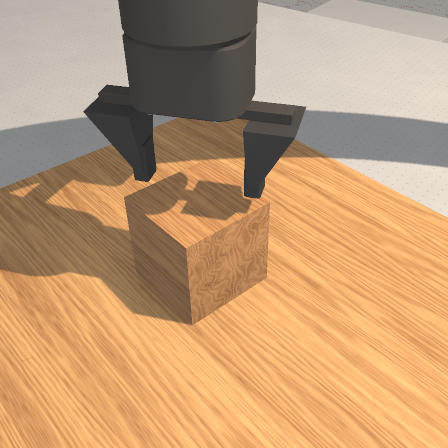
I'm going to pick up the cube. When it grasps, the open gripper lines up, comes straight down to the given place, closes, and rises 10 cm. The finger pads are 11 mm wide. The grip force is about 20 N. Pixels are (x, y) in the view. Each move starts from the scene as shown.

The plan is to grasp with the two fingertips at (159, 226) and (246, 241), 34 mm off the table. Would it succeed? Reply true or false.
false

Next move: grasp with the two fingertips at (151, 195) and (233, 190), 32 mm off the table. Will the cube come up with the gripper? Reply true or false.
false
